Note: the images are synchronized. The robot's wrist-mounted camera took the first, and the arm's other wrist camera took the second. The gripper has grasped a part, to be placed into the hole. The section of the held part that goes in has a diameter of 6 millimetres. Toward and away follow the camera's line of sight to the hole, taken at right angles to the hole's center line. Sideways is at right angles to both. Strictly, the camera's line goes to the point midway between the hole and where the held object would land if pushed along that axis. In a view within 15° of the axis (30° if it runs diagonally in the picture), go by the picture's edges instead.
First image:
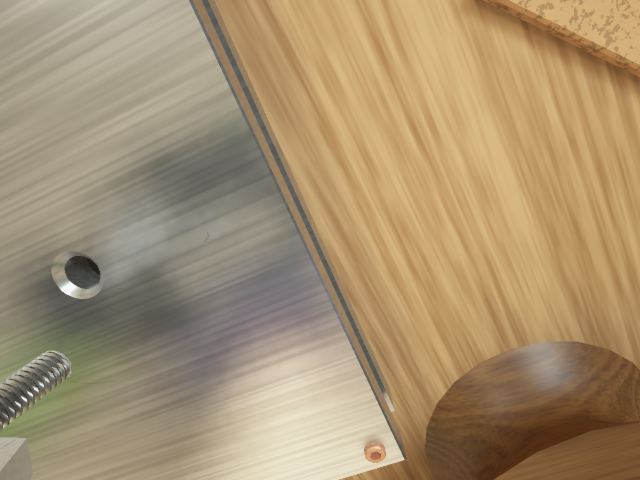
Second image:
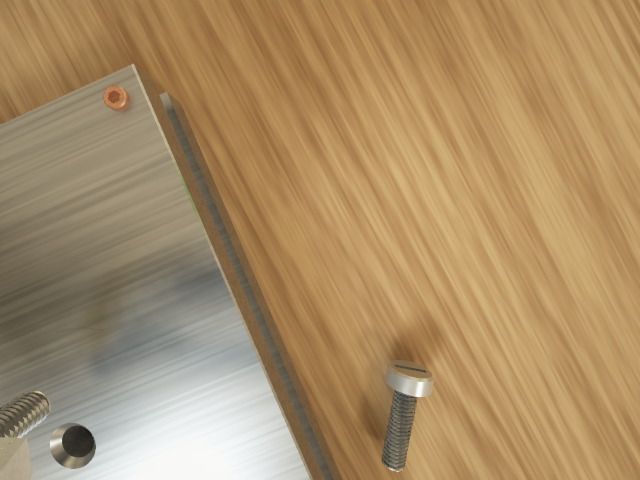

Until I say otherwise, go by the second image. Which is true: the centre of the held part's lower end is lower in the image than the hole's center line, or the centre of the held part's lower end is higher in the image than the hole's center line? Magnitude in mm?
higher, 10.4 mm
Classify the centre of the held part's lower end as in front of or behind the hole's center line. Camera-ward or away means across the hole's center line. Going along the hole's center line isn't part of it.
in front
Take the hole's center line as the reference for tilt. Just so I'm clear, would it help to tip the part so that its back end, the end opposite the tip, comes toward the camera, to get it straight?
No
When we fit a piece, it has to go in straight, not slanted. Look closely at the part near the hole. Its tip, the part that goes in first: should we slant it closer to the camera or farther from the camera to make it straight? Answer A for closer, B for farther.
A
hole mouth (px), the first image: (77, 275)
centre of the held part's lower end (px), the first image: (57, 364)
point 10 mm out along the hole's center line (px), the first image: (32, 300)
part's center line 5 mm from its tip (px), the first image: (30, 384)
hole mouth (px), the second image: (72, 445)
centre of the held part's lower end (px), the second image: (34, 405)
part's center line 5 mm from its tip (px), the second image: (12, 421)
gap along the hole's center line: 8.7 mm
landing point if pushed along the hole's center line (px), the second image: (71, 383)
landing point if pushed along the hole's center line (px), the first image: (91, 335)
